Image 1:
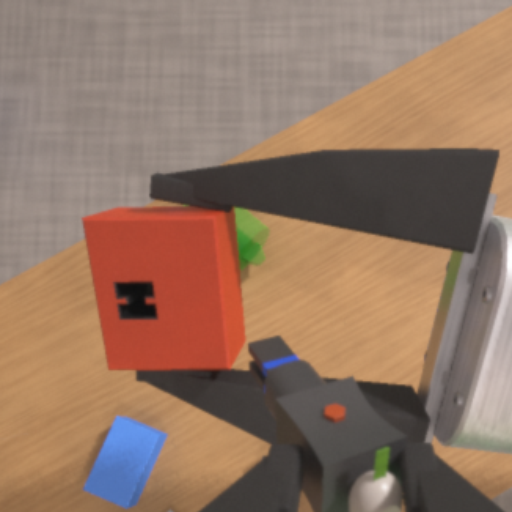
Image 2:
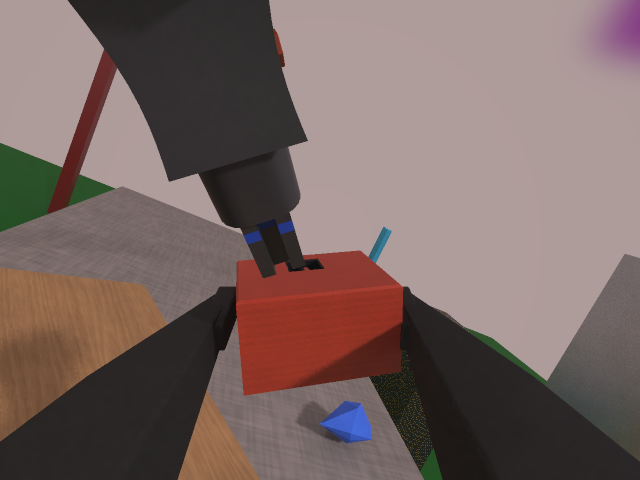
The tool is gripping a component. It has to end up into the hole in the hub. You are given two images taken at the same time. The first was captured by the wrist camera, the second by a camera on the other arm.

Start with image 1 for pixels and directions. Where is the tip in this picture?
[263, 352]

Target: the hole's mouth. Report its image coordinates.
[136, 300]

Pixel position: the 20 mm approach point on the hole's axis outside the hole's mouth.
[108, 321]

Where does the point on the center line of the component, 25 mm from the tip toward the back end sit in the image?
[303, 405]

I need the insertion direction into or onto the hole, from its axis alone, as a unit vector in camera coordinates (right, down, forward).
[0.00, -0.36, 0.93]

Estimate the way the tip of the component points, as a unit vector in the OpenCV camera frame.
[-0.49, -0.53, 0.69]

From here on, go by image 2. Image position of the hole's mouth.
[304, 264]

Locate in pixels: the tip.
[280, 257]

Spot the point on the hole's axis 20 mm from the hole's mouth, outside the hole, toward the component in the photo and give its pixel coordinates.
[301, 203]

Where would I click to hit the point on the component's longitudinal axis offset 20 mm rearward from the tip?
[253, 183]

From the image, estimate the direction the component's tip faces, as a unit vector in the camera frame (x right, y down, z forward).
[0.16, 0.67, 0.72]

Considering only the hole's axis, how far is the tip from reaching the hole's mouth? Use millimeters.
14.6 mm

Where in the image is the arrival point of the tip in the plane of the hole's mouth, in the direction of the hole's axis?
[284, 320]

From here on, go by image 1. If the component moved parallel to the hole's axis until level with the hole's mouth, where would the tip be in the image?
[271, 335]

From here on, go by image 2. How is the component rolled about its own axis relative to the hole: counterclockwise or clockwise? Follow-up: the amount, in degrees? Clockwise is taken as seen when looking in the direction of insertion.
0°

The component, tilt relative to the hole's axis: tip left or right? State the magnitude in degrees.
11° right

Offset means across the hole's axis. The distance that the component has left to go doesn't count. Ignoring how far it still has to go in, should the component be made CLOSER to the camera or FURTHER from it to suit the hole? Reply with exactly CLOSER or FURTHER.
FURTHER

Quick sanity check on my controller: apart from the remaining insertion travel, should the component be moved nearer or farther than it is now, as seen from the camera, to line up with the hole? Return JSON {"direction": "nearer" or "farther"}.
{"direction": "farther"}

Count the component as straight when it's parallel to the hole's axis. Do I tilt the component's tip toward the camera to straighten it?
Yes.

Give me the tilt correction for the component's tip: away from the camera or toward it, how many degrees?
Toward the camera, 32°

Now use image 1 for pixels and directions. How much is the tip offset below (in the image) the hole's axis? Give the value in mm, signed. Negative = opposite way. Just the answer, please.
+10.3

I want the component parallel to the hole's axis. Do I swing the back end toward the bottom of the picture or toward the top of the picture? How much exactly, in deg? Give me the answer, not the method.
14° up

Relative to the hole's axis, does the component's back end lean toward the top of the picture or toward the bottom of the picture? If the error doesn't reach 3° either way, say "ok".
down
